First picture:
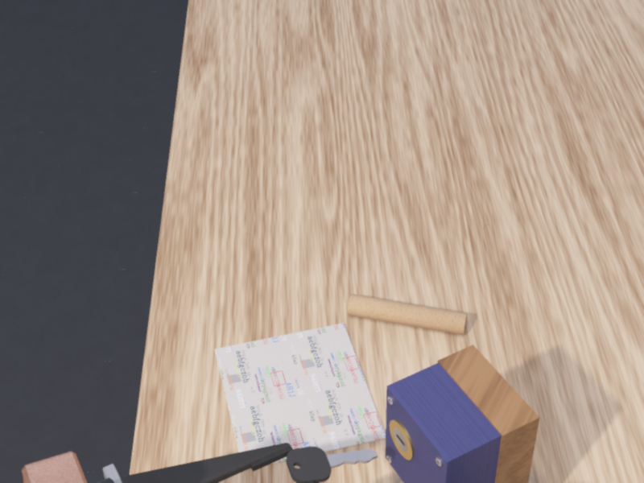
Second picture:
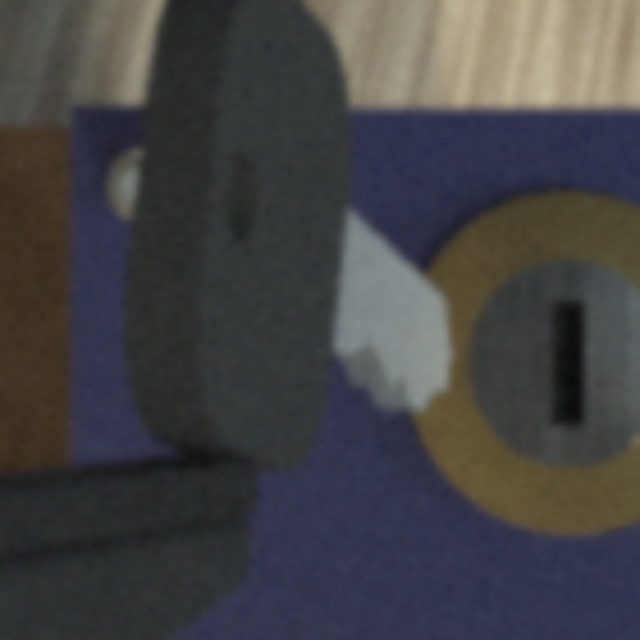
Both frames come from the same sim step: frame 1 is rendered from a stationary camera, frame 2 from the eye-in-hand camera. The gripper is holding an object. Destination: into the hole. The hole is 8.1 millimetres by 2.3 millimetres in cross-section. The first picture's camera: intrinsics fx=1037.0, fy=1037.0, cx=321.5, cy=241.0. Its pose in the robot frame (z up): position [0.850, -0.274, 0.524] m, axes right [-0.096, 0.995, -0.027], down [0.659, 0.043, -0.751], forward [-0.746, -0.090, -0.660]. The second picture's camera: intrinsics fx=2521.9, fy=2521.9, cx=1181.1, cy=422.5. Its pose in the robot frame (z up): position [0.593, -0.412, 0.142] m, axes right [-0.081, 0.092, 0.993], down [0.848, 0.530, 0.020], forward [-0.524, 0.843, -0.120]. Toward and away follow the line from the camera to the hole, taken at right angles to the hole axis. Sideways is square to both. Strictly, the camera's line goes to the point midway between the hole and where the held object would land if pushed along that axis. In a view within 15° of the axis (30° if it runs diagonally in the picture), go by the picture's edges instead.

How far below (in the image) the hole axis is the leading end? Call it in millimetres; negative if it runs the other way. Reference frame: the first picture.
2

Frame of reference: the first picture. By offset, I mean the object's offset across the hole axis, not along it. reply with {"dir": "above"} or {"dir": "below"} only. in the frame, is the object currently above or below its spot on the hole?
{"dir": "below"}

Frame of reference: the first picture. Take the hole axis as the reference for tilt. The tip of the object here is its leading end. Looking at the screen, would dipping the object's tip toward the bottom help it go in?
No

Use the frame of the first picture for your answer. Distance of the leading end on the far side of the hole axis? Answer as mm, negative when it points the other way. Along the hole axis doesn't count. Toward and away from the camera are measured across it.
2

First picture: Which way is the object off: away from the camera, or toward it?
away
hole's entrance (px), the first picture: (400, 440)
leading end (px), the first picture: (377, 454)
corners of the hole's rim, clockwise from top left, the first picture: (396, 433), (404, 444), (404, 446), (396, 436)
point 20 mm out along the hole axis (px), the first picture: (368, 455)
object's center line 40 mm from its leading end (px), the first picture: (305, 465)
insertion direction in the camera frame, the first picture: [0.88, -0.34, 0.35]
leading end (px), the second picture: (431, 369)
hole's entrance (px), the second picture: (568, 364)
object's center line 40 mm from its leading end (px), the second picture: (236, 217)
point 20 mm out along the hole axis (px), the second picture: (442, 370)
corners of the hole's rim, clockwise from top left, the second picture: (551, 302), (585, 302), (584, 426), (551, 425)
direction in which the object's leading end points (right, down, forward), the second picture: [-0.08, 0.15, 0.99]
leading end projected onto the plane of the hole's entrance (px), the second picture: (524, 365)
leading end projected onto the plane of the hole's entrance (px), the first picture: (400, 443)
